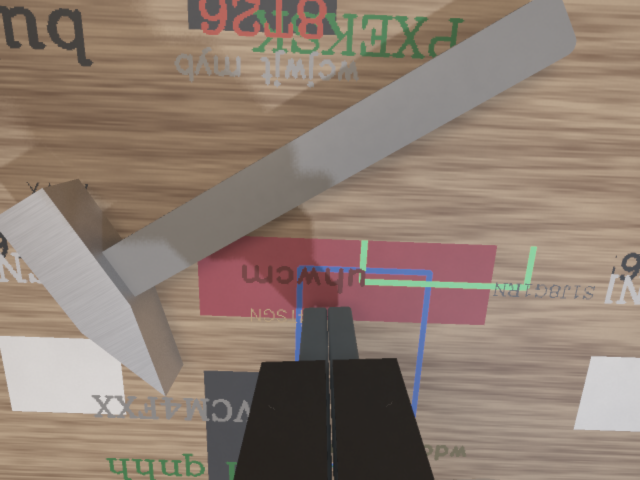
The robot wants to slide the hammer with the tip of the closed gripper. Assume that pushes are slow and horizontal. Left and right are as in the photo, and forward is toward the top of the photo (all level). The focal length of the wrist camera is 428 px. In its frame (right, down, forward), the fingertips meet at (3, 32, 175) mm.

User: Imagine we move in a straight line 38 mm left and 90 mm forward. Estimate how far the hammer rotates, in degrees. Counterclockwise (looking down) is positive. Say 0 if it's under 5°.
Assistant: 40
